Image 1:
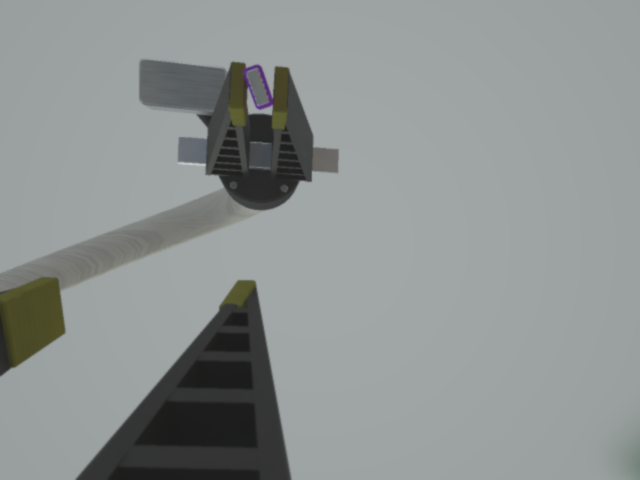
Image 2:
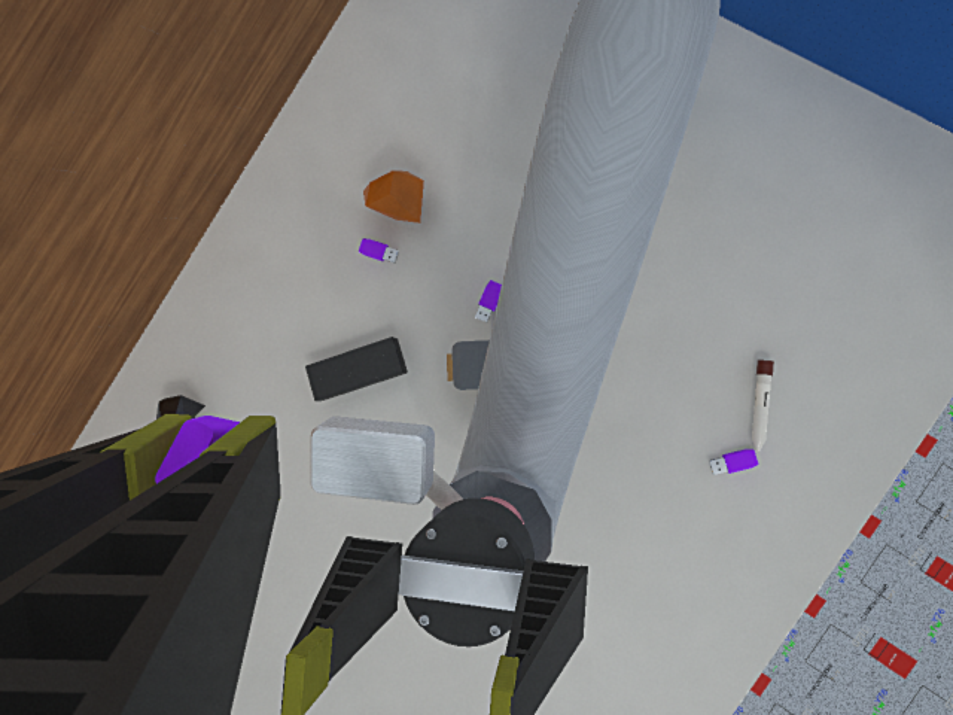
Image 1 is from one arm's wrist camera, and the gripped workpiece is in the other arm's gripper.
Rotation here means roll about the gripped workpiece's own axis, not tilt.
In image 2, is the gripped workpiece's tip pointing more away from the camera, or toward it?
Away

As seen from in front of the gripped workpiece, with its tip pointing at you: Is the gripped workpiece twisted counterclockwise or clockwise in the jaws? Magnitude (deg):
Counterclockwise, 23 deg

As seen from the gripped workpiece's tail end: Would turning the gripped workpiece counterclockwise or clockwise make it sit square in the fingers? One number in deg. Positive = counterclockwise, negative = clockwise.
23

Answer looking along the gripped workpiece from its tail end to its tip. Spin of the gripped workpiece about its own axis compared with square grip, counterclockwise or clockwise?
Clockwise

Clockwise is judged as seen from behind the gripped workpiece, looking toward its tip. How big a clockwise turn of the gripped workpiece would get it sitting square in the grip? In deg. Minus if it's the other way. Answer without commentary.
-23
